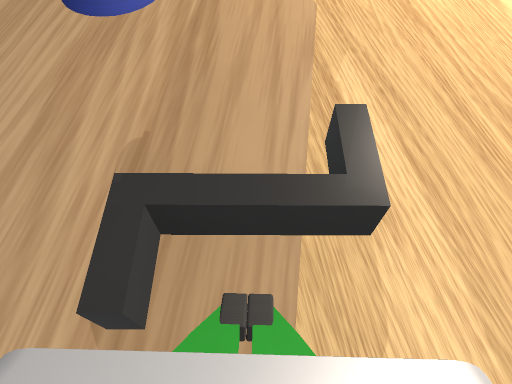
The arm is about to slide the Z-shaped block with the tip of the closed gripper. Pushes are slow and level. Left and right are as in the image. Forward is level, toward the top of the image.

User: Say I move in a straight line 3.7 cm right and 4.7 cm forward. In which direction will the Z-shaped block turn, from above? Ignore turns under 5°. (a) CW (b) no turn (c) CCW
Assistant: c

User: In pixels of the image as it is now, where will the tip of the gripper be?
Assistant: (326, 201)

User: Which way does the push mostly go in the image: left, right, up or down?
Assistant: up

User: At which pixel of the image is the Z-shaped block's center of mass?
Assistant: (249, 205)
